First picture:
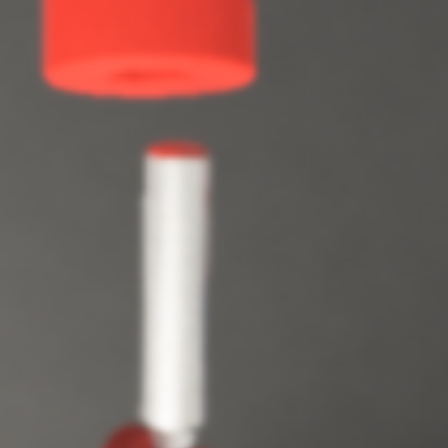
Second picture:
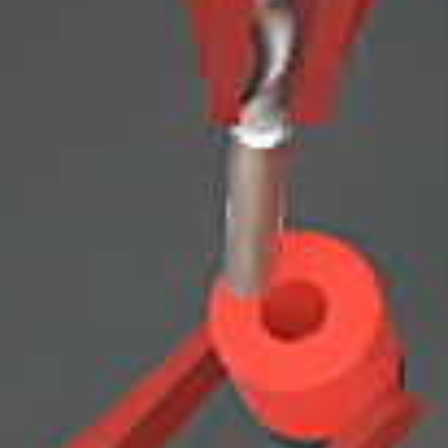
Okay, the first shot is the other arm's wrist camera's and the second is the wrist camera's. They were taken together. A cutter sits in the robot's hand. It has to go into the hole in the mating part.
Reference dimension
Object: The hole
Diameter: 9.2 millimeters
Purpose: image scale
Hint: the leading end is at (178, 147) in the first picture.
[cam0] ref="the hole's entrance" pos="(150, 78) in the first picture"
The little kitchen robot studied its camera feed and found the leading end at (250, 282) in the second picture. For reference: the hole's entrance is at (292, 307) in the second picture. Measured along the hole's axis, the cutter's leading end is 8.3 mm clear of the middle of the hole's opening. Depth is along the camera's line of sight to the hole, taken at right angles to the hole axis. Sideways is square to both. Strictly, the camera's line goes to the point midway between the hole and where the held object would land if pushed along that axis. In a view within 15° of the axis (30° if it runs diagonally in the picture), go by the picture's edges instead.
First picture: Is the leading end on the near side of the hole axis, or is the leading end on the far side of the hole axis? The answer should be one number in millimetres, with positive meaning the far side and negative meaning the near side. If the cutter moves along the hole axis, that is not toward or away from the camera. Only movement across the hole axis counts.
-3
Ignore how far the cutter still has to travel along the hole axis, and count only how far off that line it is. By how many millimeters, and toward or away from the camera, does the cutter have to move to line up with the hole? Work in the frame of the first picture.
3 mm away from the camera.
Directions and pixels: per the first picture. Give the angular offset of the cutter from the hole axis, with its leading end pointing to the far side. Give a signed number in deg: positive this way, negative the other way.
-18
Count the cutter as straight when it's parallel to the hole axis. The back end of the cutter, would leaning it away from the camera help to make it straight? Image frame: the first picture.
No
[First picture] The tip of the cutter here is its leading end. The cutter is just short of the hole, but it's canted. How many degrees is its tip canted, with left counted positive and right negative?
-2°
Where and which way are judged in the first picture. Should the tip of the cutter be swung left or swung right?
It should be swung left.
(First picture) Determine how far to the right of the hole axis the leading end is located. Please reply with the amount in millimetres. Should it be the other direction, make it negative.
3
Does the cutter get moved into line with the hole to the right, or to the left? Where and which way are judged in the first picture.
left
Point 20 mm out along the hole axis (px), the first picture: (153, 256)
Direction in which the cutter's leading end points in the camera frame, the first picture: [0.01, -1.00, -0.09]
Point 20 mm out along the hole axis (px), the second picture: (262, 240)
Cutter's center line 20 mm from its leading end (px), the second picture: (257, 183)
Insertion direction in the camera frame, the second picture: [0.25, 0.50, 0.83]
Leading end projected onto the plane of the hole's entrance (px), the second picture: (262, 309)
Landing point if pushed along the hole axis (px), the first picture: (177, 73)
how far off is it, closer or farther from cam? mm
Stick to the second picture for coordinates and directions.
farther, 2 mm
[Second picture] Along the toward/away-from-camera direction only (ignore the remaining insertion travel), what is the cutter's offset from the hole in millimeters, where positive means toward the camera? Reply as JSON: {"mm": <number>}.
{"mm": -2}
